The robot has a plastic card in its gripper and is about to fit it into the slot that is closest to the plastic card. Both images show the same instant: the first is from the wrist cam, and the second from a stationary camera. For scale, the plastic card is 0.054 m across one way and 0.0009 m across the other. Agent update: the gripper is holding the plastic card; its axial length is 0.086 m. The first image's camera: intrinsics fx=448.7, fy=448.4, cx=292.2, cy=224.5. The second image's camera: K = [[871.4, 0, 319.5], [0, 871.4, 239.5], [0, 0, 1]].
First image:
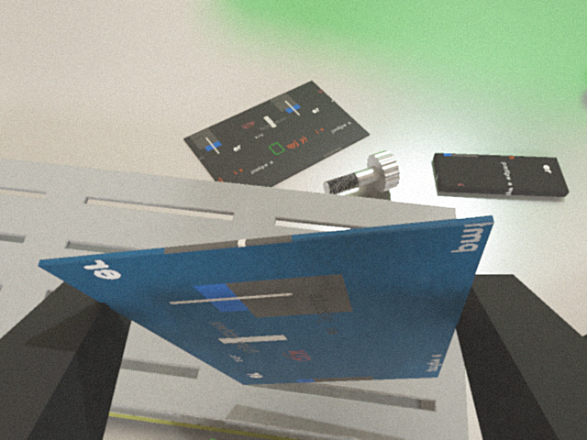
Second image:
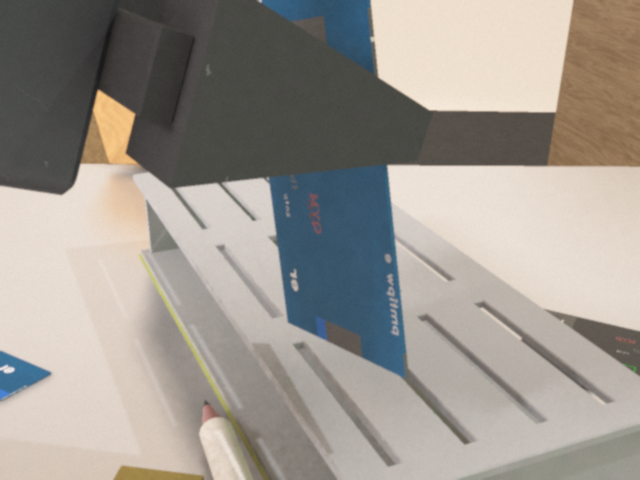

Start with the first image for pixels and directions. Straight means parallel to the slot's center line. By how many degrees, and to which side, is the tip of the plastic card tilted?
12° to the right
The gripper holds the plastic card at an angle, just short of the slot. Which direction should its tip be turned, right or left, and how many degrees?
Left, 12 degrees
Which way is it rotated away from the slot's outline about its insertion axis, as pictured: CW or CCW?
CCW
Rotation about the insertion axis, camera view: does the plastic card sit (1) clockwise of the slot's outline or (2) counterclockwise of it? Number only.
2
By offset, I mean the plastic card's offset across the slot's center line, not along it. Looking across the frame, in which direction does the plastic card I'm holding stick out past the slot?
To the left.
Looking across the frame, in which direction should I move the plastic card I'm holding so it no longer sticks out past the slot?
To the right.
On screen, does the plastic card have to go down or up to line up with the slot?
Down
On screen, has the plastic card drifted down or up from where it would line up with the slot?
Up
